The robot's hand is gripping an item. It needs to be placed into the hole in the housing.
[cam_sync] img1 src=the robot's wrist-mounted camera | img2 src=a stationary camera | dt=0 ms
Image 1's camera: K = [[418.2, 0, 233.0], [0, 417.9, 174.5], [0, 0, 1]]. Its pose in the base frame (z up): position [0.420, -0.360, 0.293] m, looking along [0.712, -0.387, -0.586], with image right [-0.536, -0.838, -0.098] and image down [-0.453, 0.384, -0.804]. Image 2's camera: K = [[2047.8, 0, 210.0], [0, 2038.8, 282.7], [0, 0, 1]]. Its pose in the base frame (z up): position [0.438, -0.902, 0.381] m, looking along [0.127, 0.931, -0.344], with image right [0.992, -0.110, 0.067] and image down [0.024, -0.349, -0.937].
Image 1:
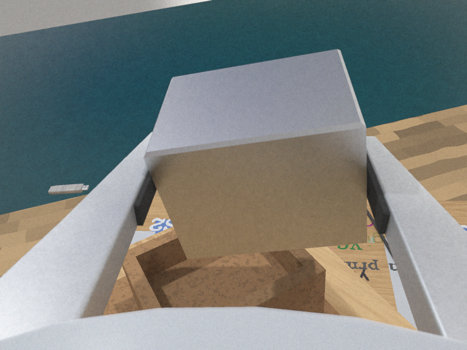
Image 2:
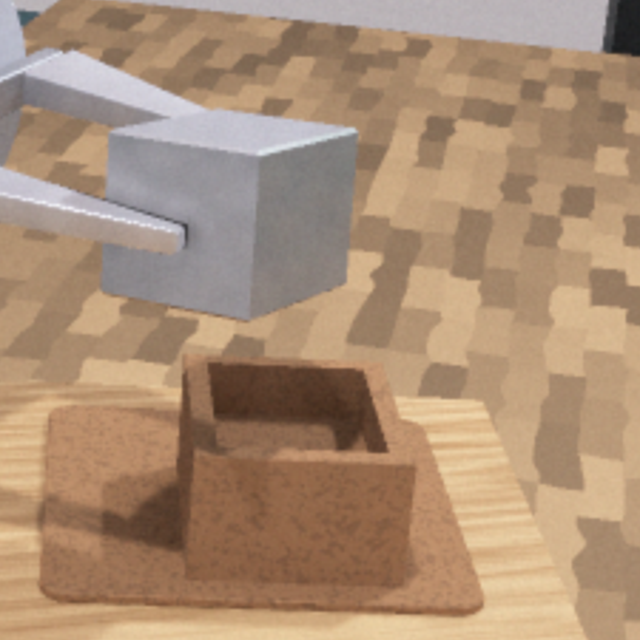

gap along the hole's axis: 37.7 mm
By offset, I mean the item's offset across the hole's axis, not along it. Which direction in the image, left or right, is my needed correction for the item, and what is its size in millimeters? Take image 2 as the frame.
Right, 19.9 mm
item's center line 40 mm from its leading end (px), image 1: [251, 100]
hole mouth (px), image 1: [216, 260]
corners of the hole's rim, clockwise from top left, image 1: [135, 256], [247, 206], [303, 265], [174, 334]
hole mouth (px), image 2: [294, 405]
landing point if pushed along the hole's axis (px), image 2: [216, 426]
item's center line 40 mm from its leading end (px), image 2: [236, 134]
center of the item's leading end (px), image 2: [226, 290]
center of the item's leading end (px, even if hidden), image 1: [273, 204]
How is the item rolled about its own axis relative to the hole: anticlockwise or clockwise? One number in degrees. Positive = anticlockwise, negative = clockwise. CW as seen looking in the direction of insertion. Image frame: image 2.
-33
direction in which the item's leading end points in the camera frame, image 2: [-0.06, 0.97, 0.23]
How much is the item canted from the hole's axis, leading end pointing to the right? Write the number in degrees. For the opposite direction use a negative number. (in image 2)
1
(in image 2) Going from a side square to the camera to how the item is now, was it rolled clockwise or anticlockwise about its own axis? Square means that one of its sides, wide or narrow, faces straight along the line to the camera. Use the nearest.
clockwise
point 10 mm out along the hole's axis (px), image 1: [213, 243]
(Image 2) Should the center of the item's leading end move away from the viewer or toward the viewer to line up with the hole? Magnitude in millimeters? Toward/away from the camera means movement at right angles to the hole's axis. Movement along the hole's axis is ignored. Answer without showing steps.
away, 17.7 mm
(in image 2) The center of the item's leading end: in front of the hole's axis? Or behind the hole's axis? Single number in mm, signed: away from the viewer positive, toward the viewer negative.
-17.7
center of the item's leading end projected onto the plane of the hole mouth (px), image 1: [277, 278]
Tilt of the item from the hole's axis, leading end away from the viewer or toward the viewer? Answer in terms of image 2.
toward
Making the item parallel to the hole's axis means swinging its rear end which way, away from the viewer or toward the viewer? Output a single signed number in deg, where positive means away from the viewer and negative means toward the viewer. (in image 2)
-7
